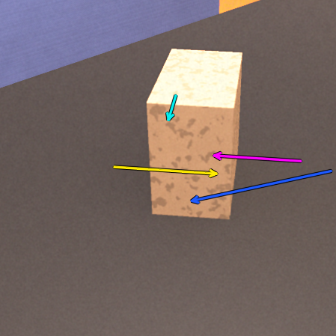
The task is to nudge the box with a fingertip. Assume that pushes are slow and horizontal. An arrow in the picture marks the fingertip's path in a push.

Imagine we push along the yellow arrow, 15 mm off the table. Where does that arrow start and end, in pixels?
From (114, 166) to (216, 173)

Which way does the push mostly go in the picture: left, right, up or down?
right

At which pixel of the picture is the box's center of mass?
(199, 129)

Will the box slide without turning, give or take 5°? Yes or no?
No
